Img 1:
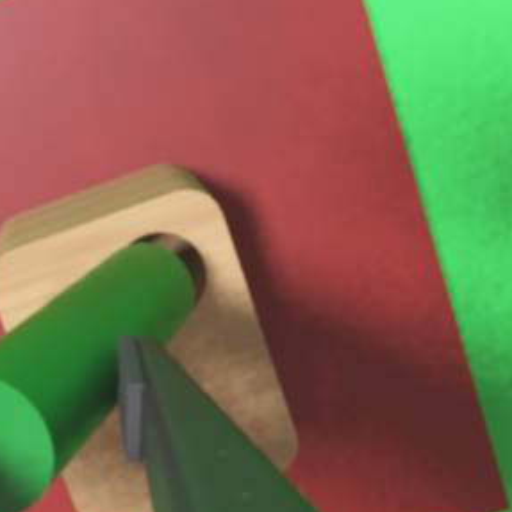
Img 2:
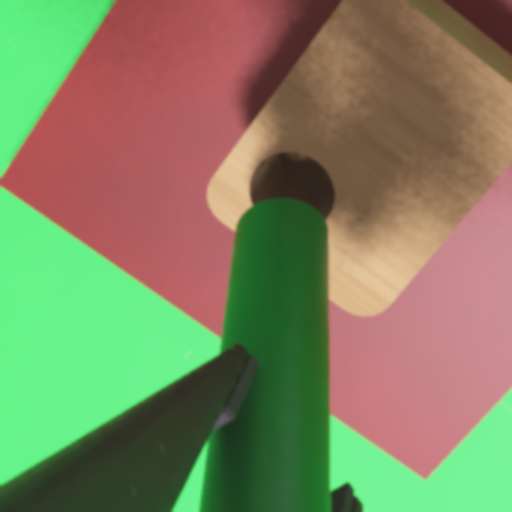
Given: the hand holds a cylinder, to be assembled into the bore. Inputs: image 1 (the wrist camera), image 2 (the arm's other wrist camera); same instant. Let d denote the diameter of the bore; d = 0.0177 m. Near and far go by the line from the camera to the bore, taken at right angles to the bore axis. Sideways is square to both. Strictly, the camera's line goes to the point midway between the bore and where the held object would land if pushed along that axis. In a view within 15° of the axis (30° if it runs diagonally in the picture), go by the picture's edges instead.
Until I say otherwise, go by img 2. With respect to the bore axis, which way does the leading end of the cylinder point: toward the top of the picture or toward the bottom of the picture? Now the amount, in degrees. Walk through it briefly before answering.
Leading end at (282, 233)
50 mm back along its center line: (268, 459)
If it were straight, that would be at (180, 372)
The difference has a component of 99.9 px toward the bottom of the picture
At about 6.28 px/mm, that's 99.9 / 6.28 = 15.9 mm
Its tail end leans asin(15.9 / 50) = 19° that way, so its leading end points toward the top of the picture
Final answer: up, 19°
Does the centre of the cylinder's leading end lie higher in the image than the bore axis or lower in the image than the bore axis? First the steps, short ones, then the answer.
Leading end at (282, 233), bore at (291, 193)
Gap along the axis ≈ 12.3 mm
Pushed straight in, it lands at (298, 211)
Its miss has a component of 18.1 px toward the bottom of the picture
Scale that way ≈ 4.59 px/mm
Offset = 18.1 / 4.59 = 3.9 mm
Final answer: lower
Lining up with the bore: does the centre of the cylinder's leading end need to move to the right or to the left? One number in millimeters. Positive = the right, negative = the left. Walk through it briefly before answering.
Leading end at (282, 233), bore at (291, 193)
Gap along the axis ≈ 12.3 mm
Pushed straight in, it lands at (298, 211)
Its miss has a component of 5.6 px to the right
Scale that way ≈ 4.82 px/mm
Offset = 5.6 / 4.82 = 1.2 mm
Final answer: -1.2
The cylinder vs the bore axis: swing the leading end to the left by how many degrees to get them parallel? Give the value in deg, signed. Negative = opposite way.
-11
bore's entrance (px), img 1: (159, 278)
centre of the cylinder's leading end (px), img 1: (145, 291)
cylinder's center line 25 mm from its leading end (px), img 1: (98, 335)
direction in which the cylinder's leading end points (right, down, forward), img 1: [0.37, -0.20, 0.90]
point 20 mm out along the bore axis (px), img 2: (262, 229)
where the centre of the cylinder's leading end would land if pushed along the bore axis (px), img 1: (138, 272)
